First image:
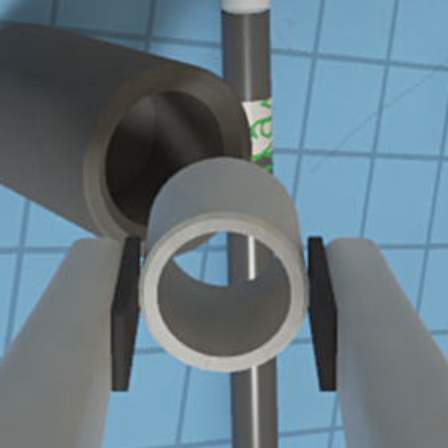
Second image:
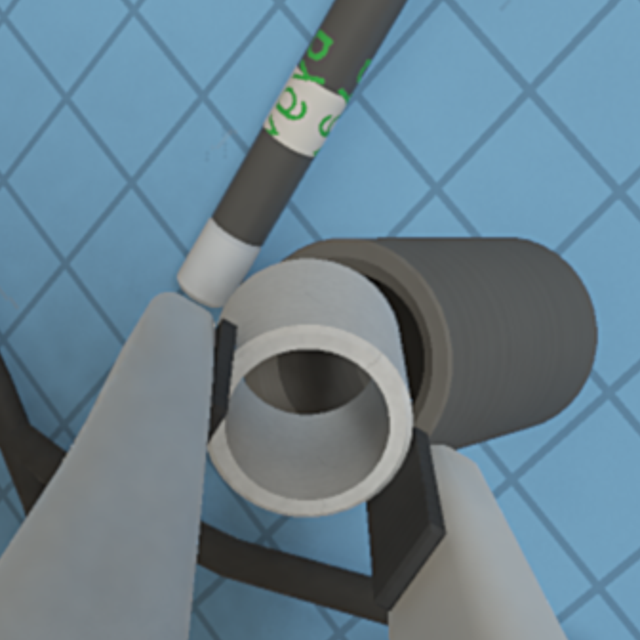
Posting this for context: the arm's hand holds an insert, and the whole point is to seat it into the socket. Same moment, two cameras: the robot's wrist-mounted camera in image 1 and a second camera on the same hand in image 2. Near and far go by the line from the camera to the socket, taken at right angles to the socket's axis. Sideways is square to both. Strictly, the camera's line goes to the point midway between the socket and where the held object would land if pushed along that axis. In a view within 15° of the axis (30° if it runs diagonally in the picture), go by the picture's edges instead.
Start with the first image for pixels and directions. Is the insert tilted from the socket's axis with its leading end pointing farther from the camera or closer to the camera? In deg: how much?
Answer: Farther, 29°

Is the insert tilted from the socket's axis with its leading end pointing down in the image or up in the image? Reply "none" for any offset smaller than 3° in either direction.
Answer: Up
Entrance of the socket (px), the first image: (172, 162)
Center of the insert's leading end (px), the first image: (224, 229)
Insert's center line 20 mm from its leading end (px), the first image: (224, 291)
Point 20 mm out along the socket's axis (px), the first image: (251, 193)
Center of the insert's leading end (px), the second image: (307, 347)
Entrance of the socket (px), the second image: (341, 358)
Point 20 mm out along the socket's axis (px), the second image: (253, 372)
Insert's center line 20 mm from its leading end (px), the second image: (307, 421)
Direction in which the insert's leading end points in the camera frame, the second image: [0.00, -0.39, 0.92]
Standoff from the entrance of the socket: 17.2 mm
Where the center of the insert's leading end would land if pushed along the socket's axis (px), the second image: (379, 338)
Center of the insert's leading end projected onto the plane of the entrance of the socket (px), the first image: (158, 200)

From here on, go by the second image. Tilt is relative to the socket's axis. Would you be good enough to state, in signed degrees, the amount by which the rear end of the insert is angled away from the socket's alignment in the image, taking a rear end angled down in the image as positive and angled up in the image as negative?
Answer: +21°

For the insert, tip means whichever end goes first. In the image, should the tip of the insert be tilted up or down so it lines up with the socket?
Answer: down

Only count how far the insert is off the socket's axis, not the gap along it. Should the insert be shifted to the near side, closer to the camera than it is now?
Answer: No

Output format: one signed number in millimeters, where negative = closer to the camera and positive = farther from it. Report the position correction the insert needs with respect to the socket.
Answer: 5.6
